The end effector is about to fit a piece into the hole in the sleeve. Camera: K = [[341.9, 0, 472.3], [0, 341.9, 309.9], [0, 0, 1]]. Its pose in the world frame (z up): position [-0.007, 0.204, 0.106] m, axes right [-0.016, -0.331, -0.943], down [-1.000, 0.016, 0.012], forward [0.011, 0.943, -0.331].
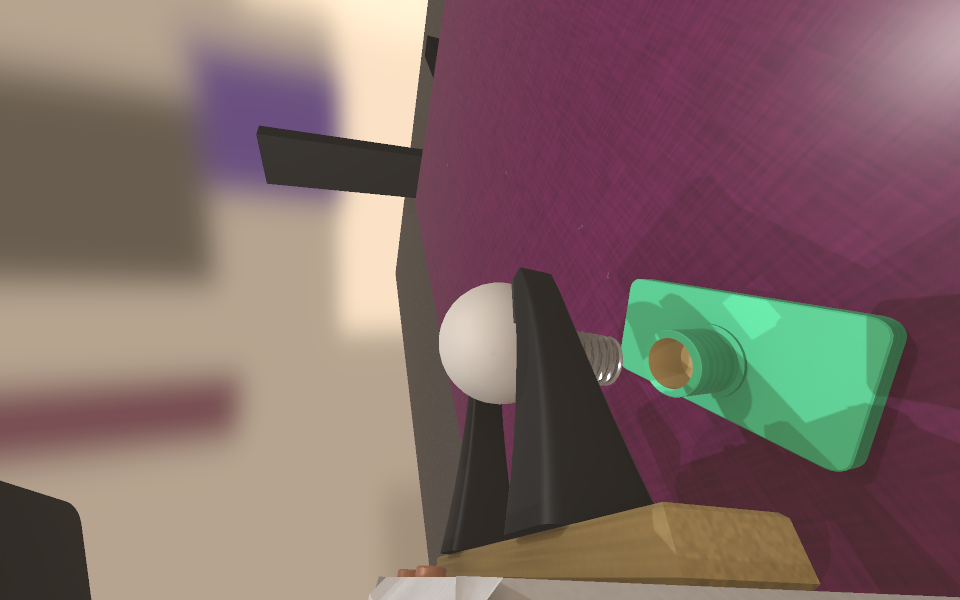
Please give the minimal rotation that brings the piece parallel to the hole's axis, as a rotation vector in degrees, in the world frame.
[8, -11, 0]

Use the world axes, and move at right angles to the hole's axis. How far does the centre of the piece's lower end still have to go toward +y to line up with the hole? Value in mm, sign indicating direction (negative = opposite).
-0.2

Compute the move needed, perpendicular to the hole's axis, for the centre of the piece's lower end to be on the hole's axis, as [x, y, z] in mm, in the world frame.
[-2.3, -0.2, 0.0]

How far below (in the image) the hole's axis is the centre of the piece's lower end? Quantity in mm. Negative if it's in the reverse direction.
-2.3

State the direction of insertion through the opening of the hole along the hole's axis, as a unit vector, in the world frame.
[0.00, 0.00, -1.00]

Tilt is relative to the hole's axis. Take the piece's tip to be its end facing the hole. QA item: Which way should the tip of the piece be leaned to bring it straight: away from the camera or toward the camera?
The tip should be leaned 6° away from the camera.

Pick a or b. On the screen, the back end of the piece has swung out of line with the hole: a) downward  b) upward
b

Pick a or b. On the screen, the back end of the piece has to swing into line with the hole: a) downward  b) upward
a
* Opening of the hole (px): x=669, y=363
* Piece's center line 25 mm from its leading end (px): x=539, y=349
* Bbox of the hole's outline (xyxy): [648, 338, 692, 389]
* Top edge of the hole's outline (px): x=664, y=338
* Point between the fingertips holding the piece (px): x=505, y=320
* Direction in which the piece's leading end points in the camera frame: [0.97, 0.18, 0.18]
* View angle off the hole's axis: 42°
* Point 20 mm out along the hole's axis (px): x=625, y=366
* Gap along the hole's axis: 27.0 mm
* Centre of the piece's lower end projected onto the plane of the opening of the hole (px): x=668, y=356
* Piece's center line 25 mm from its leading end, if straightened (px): x=544, y=366
